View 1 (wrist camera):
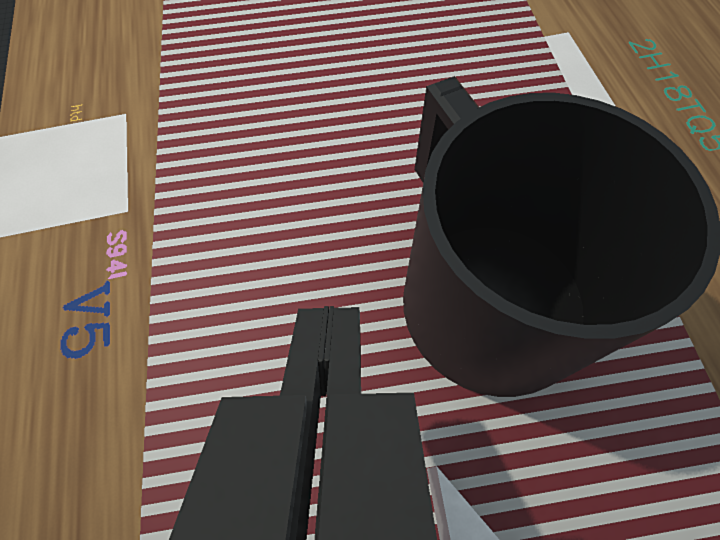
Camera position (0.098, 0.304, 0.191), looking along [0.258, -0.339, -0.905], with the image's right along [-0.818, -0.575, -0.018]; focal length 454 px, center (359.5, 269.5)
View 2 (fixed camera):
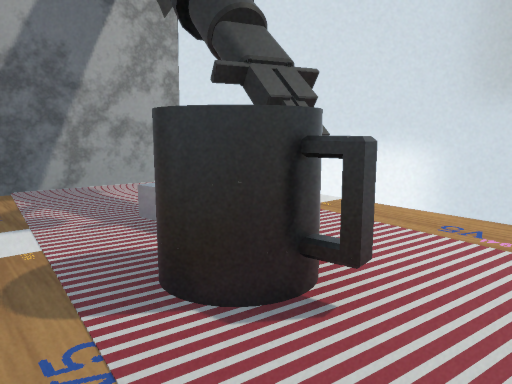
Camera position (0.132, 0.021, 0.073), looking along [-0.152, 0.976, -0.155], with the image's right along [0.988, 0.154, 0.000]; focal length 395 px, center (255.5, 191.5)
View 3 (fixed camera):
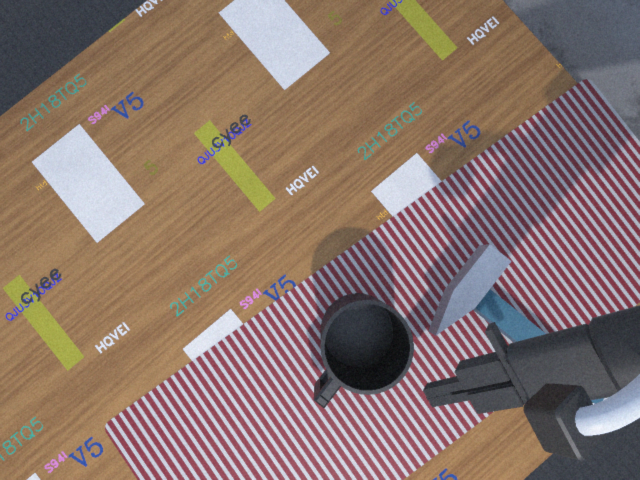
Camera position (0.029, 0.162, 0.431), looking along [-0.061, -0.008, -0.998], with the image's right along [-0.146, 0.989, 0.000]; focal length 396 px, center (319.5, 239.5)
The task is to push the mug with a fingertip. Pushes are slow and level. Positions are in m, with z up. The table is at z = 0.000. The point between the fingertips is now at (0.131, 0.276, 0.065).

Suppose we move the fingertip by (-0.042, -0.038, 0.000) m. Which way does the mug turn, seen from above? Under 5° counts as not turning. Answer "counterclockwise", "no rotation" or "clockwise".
counterclockwise

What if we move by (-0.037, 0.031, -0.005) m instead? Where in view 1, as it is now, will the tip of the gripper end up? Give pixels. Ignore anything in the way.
(376, 501)

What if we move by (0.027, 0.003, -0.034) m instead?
(274, 317)

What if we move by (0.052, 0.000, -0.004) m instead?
(203, 239)

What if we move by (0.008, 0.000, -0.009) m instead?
(312, 318)
